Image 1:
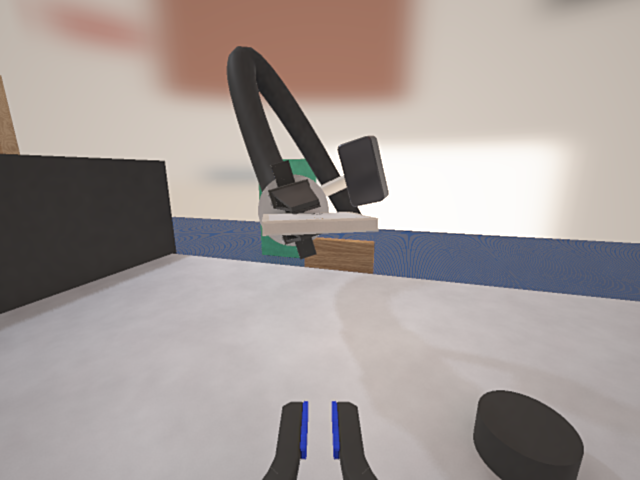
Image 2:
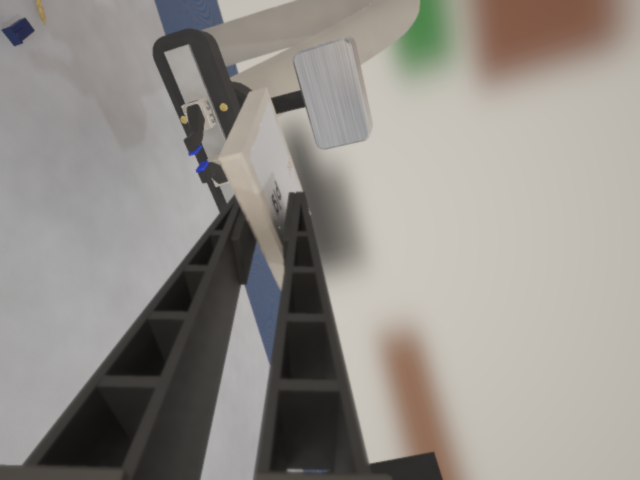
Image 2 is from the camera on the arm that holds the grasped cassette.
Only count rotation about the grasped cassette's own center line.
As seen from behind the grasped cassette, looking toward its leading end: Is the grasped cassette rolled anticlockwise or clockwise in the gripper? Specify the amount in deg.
anticlockwise, 15 degrees
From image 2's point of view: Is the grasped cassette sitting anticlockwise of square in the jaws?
yes
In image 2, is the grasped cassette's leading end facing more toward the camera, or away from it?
away
